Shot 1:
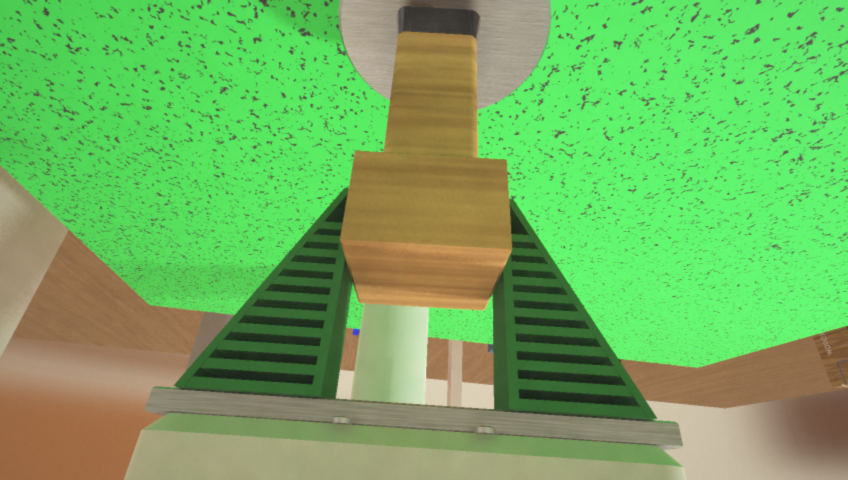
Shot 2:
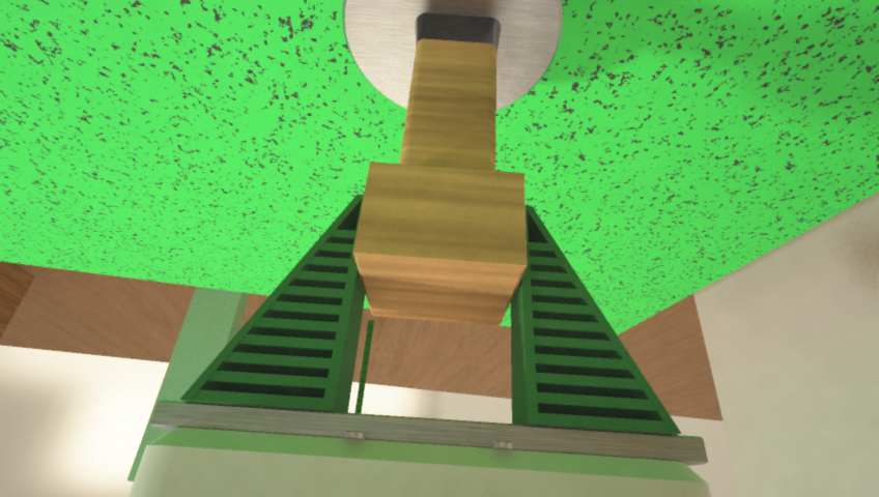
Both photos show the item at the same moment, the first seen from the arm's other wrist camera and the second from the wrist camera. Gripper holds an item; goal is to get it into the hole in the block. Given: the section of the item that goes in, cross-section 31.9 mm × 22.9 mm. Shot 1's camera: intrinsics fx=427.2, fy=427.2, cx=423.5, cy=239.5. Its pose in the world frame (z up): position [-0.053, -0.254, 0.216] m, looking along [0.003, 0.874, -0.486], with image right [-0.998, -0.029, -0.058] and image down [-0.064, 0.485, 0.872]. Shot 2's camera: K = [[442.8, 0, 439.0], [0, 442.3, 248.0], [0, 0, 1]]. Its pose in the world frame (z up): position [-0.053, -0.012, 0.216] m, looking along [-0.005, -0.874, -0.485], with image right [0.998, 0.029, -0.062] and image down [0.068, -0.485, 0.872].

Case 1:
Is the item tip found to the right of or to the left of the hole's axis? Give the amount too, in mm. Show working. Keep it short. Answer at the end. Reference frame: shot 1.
Tip at (436, 56), hole at (437, 36)
Gap along the axis ≈ 13.0 mm
Pushed straight in, it lands at (437, 36)
Its miss has a component of 0.0 px to the right
Scale that way ≈ 2.29 px/mm
Offset = 0.0 / 2.29 = 0.0 mm
So: 0.0 mm
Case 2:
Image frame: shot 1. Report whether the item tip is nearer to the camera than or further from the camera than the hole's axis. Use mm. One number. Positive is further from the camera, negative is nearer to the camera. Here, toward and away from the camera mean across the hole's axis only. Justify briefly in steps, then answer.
Shot 1: tip at (436, 56), hole at (437, 36)
Shot 2: tip at (455, 64), hole at (456, 43)
Let g be the gap along the axis, d the offset away from shot 1's camera, and s the offset to the right in shot 1
s ≈ 0.0 mm
In shot 1 it looks 7.5 mm out along the axis: 0.58 g + 0.82 d = 7.5
In shot 2 it looks 7.6 mm out along the axis: 0.59 g - 0.81 d - 0.01 s = 7.6
Solving: g = 12.9 mm, d = 0.0 mm
So: 0.0
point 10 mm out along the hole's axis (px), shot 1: (436, 51)
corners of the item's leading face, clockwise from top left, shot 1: (400, 31), (474, 36), (468, 78), (401, 74)
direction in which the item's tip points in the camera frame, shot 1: [0.05, -0.87, 0.49]
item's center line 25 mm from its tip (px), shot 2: (452, 107)
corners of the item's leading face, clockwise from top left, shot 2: (419, 39), (494, 44), (488, 86), (420, 81)
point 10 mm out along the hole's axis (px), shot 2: (455, 59)
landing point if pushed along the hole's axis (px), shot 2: (456, 43)
